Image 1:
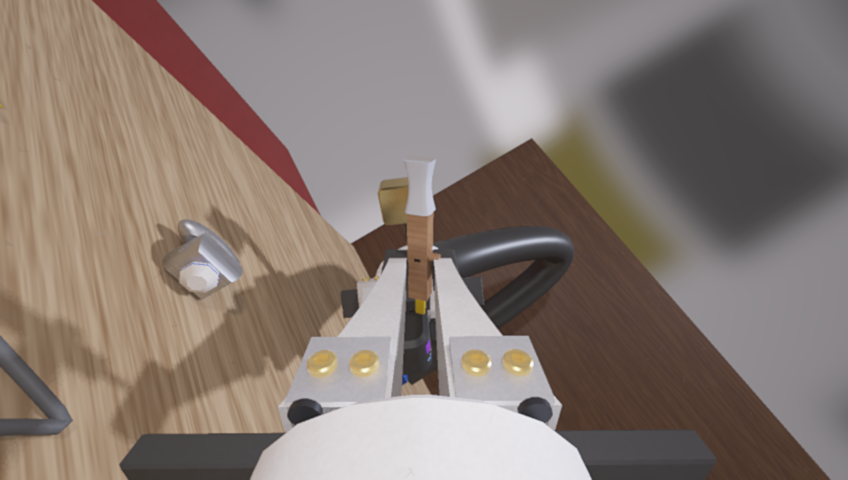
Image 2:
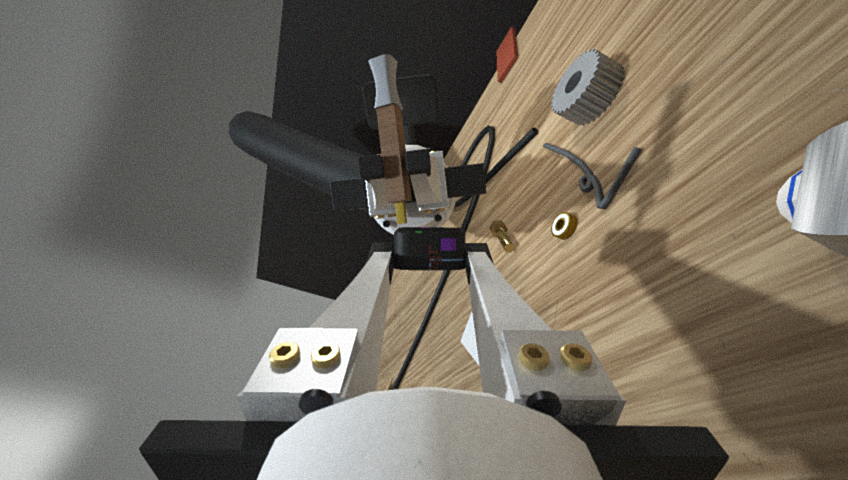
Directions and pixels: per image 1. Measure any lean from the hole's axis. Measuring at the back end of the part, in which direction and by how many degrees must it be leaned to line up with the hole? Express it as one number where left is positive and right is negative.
+7°

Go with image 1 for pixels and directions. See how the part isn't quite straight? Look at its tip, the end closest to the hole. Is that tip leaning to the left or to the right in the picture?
Left

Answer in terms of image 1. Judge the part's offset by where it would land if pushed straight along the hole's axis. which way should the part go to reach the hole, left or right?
left

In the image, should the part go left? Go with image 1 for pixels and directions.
Yes

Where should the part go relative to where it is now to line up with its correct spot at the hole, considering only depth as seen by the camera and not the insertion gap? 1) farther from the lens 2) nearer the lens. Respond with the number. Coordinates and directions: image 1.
1
